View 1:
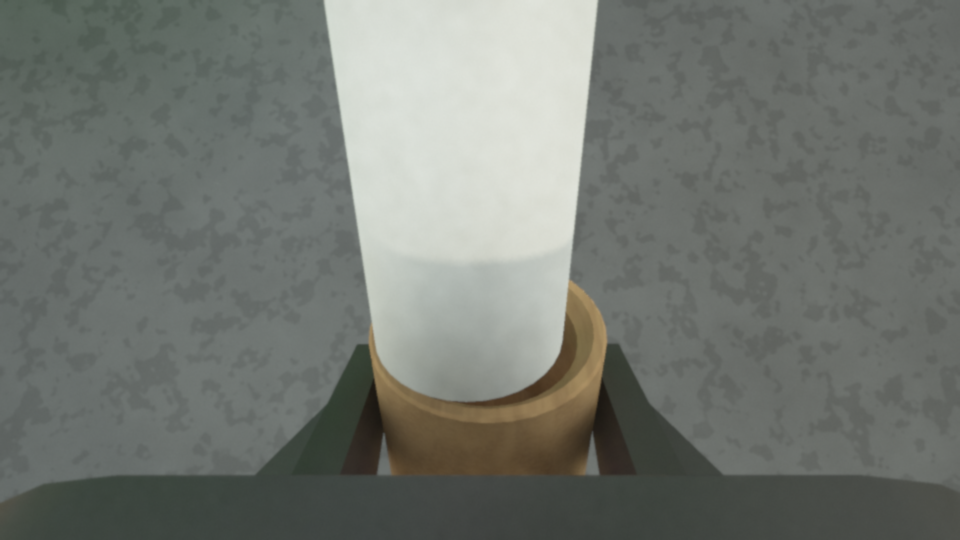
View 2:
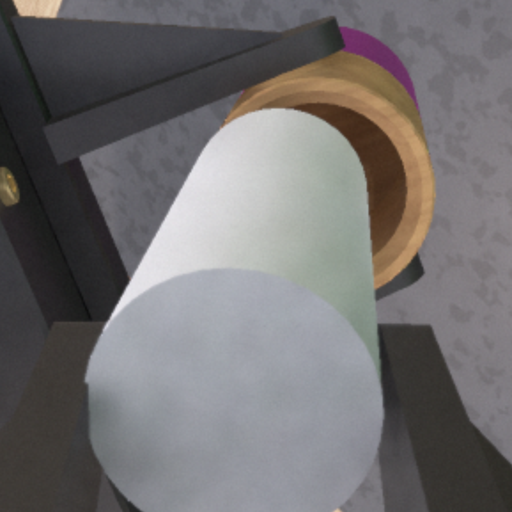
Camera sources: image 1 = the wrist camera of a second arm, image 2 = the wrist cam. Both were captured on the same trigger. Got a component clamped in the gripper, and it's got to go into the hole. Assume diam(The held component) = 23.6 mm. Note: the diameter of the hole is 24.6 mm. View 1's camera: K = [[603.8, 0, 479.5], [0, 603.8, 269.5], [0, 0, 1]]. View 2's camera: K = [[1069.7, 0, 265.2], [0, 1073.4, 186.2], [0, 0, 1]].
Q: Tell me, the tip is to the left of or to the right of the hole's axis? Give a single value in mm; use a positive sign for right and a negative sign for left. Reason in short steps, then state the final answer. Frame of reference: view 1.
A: Tip at (468, 330), hole at (487, 325)
Gap along the axis ≈ 3.3 mm
Pushed straight in, it lands at (469, 348)
Its miss has a component of 18.5 px left
Scale that way ≈ 7.51 px/mm
Offset = 18.5 / 7.51 = 2.5 mm
Answer: -2.5
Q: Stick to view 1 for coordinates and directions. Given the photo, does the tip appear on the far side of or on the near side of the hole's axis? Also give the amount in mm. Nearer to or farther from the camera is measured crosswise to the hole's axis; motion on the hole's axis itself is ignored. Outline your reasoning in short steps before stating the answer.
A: View 1: tip at (468, 330), hole at (487, 325)
View 2: tip at (279, 195), hole at (317, 194)
Let g be the gap along the axis, d the offset away from view 1's camera, and s the offset to the right in view 1
s ≈ -2.5 mm
In view 1 it looks -0.6 mm out along the axis: 0.73 g + 0.68 d + 0.01 s = -0.6
In view 2 it looks -5.0 mm across the axis (right is positive): 0.87 d + 0.5 s = -5.0
Solving: g = 3.2 mm, d = -4.3 mm
Answer: near side, 4.3 mm
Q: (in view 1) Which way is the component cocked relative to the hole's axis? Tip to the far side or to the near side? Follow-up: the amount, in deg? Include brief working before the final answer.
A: If it were straight, the component would be seen about 47° from end-on
It's seen about 48° from end-on
Its back end leans 48 - 47 = 1° to the far side, so its tip points to the near side
Answer: near side, 1 degree
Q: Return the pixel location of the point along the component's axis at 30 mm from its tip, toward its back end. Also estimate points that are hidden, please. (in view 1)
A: (463, 100)
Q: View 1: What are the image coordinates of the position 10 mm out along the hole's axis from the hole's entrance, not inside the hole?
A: (487, 267)
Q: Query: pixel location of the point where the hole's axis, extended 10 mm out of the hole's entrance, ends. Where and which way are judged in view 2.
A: (313, 215)
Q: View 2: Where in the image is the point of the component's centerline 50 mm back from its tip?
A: (245, 347)
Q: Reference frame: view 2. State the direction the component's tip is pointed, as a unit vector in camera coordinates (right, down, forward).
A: [0.07, -0.26, 0.96]
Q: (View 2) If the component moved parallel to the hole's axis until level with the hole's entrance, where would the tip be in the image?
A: (280, 188)
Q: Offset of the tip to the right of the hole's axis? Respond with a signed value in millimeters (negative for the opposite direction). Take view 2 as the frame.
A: -5.0
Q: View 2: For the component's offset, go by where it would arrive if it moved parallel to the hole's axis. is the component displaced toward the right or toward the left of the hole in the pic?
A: toward the left
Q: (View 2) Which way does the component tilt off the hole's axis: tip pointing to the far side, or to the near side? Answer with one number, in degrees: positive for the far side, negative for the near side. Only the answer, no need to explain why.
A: 0
